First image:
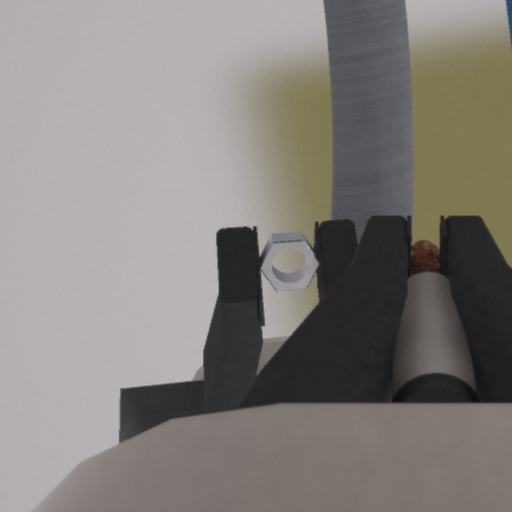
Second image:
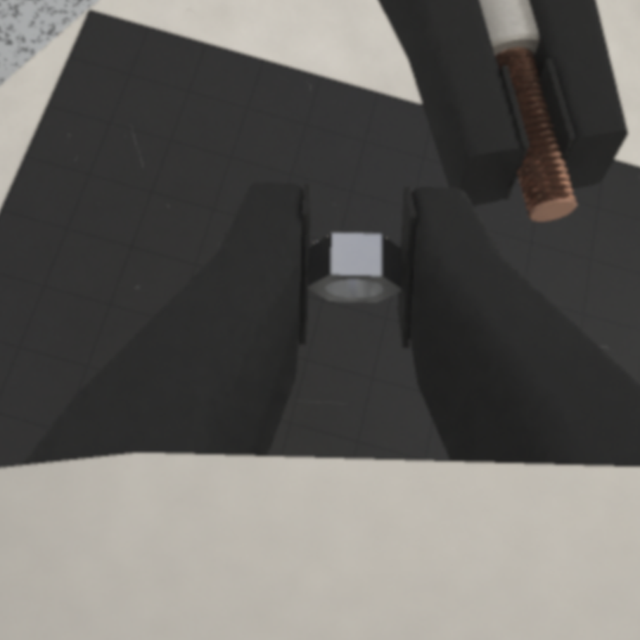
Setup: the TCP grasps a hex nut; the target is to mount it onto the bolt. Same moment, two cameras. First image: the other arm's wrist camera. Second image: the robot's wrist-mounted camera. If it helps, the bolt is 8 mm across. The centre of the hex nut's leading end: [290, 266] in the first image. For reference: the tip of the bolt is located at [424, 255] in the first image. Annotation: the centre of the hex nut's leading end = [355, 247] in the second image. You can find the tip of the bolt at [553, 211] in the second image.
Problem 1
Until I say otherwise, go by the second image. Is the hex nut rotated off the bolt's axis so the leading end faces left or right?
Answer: Right
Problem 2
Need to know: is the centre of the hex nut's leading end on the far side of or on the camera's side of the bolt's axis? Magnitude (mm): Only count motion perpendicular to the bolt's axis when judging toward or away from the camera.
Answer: Camera's side, 10 mm
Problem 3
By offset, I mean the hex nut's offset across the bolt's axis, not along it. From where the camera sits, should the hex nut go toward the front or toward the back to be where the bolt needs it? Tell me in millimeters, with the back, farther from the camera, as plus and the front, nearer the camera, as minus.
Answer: +10 mm
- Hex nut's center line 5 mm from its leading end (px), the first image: [288, 259]
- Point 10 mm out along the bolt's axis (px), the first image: [423, 241]
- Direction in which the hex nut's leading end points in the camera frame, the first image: [0.20, 0.35, -0.92]
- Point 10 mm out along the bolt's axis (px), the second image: [569, 269]
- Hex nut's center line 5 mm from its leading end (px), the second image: [354, 277]
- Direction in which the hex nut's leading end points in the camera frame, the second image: [0.03, -0.94, 0.34]
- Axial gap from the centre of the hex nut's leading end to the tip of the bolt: 2 mm
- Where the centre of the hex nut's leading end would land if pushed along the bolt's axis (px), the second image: [353, 237]
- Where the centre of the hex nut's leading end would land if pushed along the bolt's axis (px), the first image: [289, 268]
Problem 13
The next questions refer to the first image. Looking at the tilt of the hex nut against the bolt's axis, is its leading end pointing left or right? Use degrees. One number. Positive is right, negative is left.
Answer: 12
